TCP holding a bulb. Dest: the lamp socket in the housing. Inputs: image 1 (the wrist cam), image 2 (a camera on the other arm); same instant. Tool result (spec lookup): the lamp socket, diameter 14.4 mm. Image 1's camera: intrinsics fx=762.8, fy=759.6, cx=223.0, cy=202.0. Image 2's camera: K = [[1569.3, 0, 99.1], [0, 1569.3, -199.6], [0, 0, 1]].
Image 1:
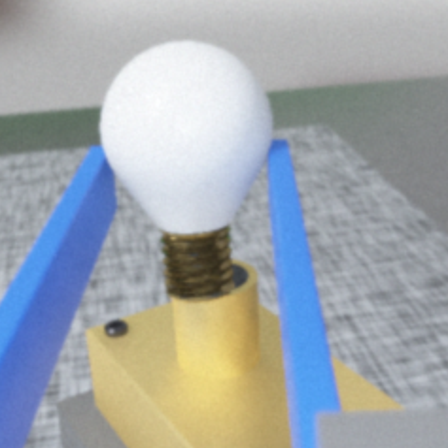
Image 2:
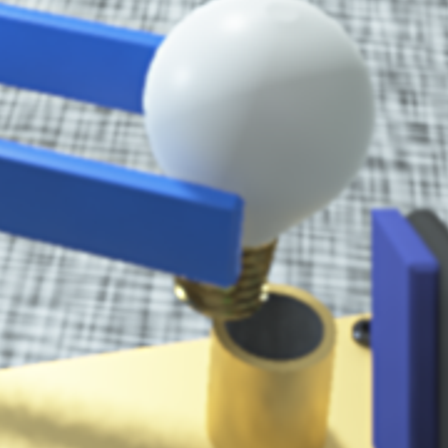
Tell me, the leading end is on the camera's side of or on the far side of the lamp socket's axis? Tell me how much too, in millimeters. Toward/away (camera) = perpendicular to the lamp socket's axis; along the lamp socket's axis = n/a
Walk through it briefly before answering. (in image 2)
Image 2: leading end at [217, 289], lamp socket at [274, 325]
Image 1: leading end at [199, 290], lamp socket at [214, 276]
Let g be the gap along the axis, d the offset away from image 2's camera, and s the offset to the right in image 2
s ≈ -8.5 mm
In image 2 it looks 4.0 mm out along the axis: 0.75 g + 0.66 d + 0.02 s = 4.0
In image 1 it looks -3.0 mm across the axis (right is positive): -0.99 d - 0.13 s = -3.0
Solving: g = 1.9 mm, d = 4.1 mm
So: 4.1 mm to the far side
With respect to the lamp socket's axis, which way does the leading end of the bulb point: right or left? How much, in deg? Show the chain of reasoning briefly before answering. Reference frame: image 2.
Leading end at [217, 289]
30 mm back along its center line: [256, 121]
If it were straight, that would be at [229, 116]
The difference has a component of 27.2 px right
At about 7.3 px/mm, that's 27.2 / 7.3 = 3.7 mm
Its top leans asin(3.7 / 30) = 7° that way, so its leading end points left
So: 7 degrees left
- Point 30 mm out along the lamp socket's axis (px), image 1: [206, 138]
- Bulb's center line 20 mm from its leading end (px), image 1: [192, 191]
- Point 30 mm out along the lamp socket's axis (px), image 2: [289, 151]
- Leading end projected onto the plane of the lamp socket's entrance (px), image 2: [217, 299]
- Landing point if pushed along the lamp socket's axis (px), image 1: [200, 298]
